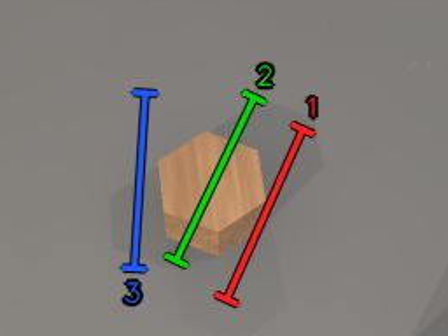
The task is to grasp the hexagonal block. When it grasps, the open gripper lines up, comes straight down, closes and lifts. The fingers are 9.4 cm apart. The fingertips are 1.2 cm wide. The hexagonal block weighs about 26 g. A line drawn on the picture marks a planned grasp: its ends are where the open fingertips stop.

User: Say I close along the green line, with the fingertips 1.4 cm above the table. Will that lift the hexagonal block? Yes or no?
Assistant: Yes
